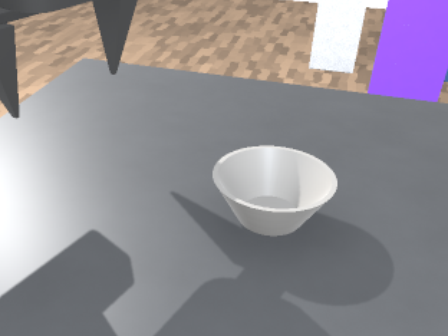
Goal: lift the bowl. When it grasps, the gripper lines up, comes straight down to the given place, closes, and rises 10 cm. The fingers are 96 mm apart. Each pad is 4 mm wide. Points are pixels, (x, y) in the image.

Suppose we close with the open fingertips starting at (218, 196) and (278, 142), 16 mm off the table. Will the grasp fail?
Yes
